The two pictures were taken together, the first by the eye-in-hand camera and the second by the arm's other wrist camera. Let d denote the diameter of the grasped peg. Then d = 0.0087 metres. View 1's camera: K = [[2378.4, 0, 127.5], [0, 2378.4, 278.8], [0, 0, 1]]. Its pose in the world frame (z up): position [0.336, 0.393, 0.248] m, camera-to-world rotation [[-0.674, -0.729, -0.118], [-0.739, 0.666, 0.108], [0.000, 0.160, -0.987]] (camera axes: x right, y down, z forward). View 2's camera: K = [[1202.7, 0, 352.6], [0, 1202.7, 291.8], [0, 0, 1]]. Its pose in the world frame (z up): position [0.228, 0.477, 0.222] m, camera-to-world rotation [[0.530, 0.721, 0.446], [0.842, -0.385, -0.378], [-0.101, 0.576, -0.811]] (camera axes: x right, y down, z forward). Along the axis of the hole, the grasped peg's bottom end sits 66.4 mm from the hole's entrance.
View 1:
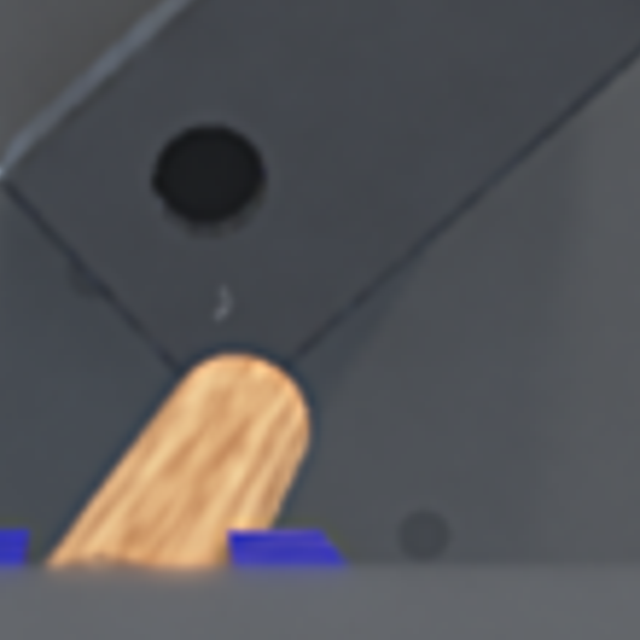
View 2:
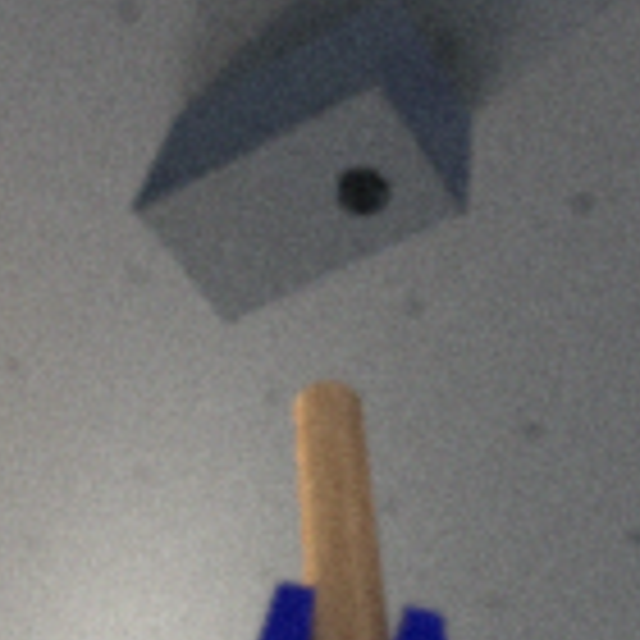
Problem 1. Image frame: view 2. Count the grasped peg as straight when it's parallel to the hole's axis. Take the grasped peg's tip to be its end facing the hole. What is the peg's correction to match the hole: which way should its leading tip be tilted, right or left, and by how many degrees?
Right, 10.2 degrees
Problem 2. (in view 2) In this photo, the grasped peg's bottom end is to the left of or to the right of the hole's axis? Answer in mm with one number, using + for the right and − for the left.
0.7
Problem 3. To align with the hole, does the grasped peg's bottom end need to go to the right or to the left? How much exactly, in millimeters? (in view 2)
left, 0.7 mm
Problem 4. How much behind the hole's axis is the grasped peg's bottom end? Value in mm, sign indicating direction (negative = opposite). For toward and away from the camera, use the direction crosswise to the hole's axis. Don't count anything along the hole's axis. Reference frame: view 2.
-7.2
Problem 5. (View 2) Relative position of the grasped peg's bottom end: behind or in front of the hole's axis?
in front
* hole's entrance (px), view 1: [209, 181]
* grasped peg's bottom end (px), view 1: [237, 425]
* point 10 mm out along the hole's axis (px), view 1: [213, 195]
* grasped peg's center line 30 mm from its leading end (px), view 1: [157, 562]
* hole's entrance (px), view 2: [363, 192]
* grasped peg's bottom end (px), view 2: [328, 405]
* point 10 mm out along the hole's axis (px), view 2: [357, 221]
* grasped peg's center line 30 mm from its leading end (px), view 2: [344, 588]
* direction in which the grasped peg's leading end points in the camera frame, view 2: [-0.08, -0.60, 0.80]
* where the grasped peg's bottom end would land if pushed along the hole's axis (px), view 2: [373, 158]
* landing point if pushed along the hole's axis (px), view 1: [203, 261]
